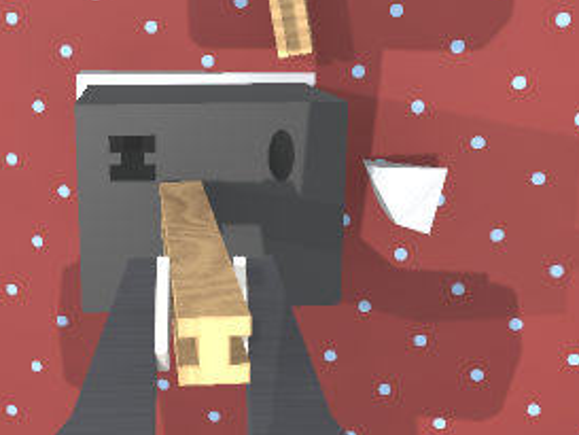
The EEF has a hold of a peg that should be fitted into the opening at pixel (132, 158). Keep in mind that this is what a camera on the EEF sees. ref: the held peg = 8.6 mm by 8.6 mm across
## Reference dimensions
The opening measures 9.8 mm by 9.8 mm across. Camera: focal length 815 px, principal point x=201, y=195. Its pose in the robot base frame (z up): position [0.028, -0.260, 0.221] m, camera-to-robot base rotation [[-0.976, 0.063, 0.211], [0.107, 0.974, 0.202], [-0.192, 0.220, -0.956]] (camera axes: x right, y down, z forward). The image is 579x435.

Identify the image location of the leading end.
x=180, y=201
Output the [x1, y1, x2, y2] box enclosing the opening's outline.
[108, 135, 156, 181]
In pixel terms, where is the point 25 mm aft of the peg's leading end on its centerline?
x=187, y=232
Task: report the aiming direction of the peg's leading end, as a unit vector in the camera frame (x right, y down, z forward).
[-0.08, -0.22, 0.97]
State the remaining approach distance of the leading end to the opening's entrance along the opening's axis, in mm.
Hard to tell from nearly end-on: probably 0 to 17 mm. A look from the side would settle it.
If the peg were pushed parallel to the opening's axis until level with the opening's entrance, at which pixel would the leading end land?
x=180, y=200
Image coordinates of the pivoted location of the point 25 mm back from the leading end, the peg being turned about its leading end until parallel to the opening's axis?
x=188, y=232
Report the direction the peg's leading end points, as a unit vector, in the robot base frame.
[0.27, -0.03, -0.96]
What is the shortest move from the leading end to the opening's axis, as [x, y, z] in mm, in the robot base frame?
[8.7, -10.2, 2.7]
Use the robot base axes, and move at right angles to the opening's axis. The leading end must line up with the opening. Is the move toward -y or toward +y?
-y
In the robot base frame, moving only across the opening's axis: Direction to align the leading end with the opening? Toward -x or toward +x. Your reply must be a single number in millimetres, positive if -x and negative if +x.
-8.7
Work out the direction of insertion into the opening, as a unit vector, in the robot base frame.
[0.27, -0.03, -0.96]
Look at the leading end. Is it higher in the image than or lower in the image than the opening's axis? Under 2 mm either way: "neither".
Lower
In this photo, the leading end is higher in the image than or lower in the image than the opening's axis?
Lower
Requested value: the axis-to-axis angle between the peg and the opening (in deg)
0
